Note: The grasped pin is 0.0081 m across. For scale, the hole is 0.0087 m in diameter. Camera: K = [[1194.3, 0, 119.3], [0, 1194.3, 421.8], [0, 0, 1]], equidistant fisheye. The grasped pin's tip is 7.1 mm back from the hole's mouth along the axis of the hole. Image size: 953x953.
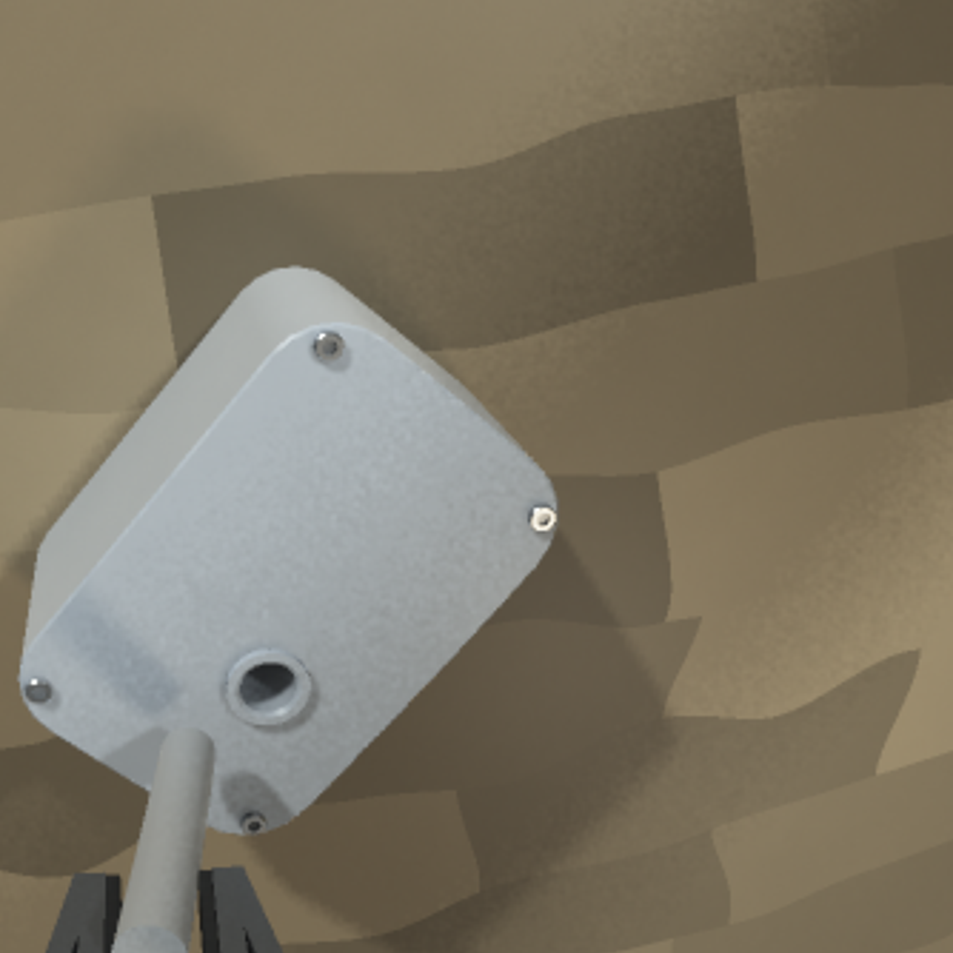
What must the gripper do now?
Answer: Swing the grasped pin's rear end 5.7 degrees to the right and 10.4 degrees further from the camera, pivoting on its leading end. Shift the grasped pin 1.32 cm to the right and 0.42 cm nearer to the camera. Then slide it straight in.
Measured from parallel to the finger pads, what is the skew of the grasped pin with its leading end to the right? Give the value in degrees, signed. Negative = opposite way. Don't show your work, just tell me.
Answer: 6.9
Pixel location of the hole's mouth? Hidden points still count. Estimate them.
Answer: (268, 690)
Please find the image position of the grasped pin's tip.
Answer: (188, 752)
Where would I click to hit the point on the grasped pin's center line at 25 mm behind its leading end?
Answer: (173, 832)
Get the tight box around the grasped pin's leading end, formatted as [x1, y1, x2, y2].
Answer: [160, 727, 215, 776]
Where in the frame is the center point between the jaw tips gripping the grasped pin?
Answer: (159, 885)
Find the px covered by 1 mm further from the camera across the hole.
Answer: 5.6
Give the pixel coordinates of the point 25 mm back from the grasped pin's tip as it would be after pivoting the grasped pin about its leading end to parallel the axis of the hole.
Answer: (197, 858)
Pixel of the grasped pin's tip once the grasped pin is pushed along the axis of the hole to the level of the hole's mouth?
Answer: (186, 726)
